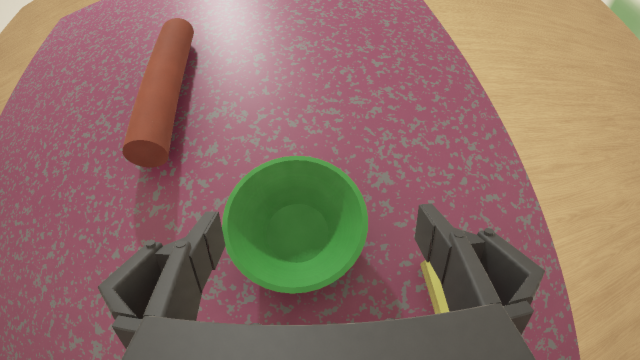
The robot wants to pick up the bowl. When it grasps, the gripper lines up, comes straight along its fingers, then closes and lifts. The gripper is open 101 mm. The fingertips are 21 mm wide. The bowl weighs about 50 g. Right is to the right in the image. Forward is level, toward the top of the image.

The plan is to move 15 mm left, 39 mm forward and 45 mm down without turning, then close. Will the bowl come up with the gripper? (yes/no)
yes

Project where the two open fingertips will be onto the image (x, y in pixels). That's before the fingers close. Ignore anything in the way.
(227, 197) and (370, 192)

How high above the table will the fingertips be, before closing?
16 mm
